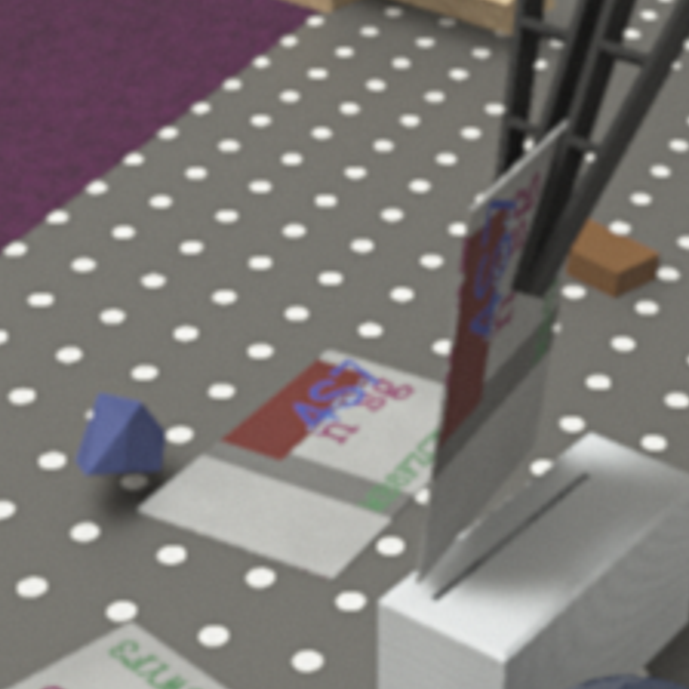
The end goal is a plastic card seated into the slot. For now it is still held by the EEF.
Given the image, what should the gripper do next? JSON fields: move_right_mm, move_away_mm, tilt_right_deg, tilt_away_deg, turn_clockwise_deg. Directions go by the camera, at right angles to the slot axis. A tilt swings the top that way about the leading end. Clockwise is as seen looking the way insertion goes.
{"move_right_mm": 7.7, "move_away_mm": -4.8, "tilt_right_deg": -5, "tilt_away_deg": 3, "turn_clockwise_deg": 10}
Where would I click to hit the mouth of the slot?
(514, 533)
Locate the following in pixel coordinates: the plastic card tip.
(477, 511)
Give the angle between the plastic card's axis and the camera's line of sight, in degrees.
51°
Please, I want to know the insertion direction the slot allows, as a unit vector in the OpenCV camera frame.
[-0.08, 0.86, 0.51]
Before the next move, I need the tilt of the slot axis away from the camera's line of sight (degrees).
54°
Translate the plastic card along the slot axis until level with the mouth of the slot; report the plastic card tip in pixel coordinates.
(477, 518)
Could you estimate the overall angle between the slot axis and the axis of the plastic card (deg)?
6°
